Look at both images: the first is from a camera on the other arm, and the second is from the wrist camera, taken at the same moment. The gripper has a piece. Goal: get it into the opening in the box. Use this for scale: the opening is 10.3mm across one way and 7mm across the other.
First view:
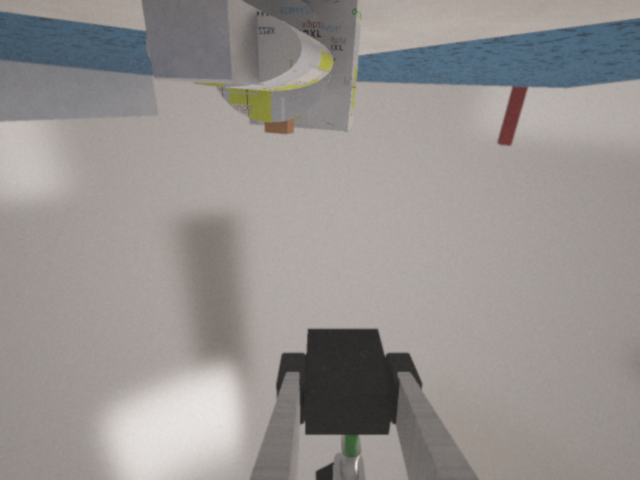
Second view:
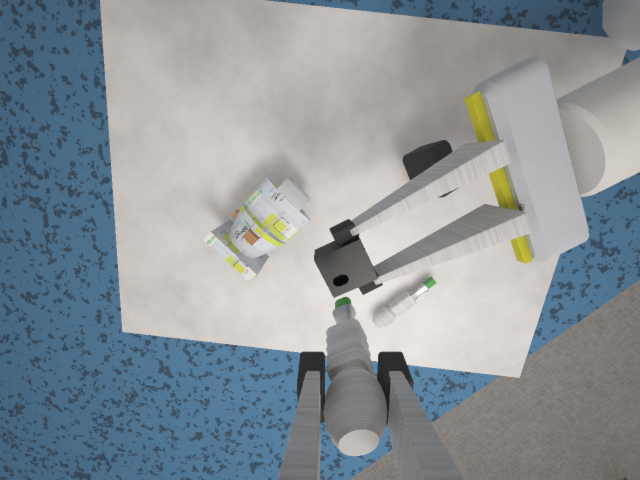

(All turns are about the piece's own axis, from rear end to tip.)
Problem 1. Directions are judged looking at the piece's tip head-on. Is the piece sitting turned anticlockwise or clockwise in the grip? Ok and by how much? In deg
25.5° clockwise

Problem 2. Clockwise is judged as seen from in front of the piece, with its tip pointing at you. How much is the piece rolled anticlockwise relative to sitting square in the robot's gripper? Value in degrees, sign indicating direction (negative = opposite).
-25.5

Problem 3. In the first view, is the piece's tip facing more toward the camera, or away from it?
toward

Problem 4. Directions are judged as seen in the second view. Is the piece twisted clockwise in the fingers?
no
